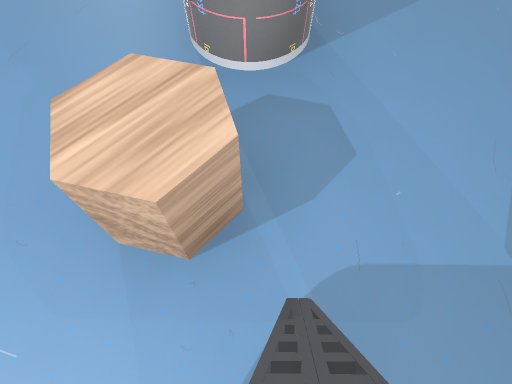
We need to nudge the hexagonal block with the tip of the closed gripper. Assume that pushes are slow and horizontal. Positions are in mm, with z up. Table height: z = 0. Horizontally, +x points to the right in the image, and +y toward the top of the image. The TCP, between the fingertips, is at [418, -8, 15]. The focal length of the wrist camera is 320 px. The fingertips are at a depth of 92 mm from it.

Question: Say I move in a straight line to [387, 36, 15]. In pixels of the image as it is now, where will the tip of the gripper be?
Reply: [204, 175]

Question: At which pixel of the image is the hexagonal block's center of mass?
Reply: [162, 163]

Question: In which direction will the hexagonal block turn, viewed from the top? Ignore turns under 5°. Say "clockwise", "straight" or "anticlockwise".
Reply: anticlockwise

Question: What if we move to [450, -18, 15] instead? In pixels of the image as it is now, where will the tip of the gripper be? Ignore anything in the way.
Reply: [418, 344]

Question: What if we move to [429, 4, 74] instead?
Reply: [422, 142]

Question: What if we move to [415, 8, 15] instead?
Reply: [285, 252]

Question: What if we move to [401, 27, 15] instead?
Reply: [241, 199]
